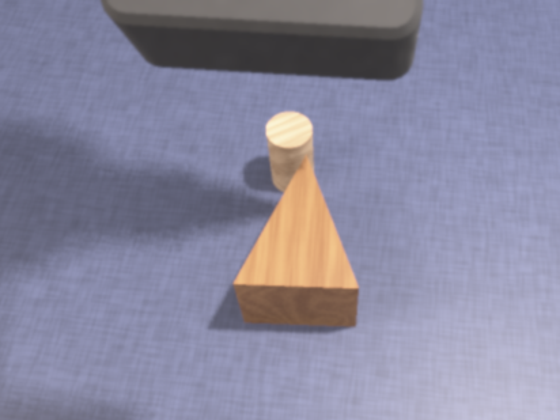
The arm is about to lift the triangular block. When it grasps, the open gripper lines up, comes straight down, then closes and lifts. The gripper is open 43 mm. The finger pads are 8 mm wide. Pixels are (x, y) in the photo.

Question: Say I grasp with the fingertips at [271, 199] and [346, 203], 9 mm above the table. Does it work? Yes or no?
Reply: Yes
